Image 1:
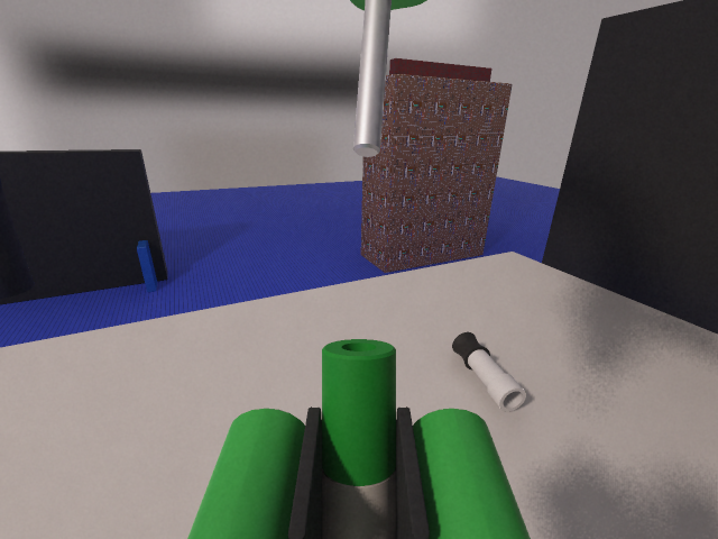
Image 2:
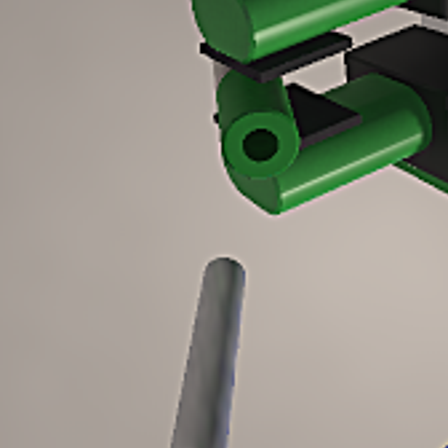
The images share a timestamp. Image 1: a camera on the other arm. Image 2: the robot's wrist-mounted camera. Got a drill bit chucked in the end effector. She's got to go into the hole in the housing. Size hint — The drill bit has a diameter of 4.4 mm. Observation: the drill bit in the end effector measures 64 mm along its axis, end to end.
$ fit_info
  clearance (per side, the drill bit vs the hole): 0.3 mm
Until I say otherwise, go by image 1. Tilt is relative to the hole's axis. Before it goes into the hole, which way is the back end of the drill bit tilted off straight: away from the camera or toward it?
The back end is tilted 7° away from the camera.

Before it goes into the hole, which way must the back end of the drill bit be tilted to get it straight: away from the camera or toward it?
The back end must be tilted 7° toward the camera.

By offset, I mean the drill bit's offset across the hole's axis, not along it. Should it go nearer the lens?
Yes

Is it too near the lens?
No

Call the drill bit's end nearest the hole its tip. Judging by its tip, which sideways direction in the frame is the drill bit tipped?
Left

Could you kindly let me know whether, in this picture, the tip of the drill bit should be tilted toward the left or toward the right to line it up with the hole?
The tip should be tilted toward the right.

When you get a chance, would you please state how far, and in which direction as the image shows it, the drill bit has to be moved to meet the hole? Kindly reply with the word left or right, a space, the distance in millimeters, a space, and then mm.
left 1 mm

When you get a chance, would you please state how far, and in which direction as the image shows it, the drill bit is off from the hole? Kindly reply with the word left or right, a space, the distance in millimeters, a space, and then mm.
right 1 mm
